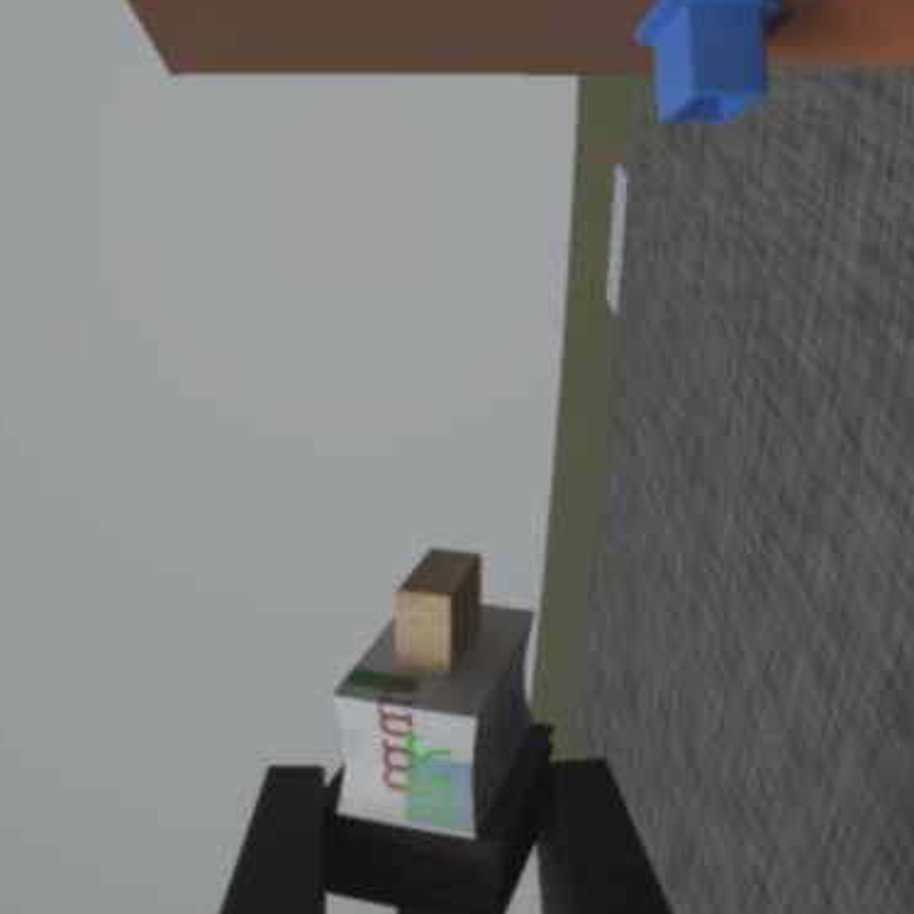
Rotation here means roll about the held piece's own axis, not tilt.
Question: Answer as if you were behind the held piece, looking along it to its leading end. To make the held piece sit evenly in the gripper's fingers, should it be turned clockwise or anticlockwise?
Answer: clockwise
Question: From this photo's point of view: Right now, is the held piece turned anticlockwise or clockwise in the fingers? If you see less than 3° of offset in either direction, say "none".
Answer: clockwise
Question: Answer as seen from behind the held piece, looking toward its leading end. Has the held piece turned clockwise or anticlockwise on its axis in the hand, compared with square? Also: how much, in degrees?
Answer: 21° anticlockwise
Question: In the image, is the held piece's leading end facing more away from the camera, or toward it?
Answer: toward
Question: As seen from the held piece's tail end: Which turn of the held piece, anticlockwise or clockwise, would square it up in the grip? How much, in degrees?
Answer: 21° clockwise
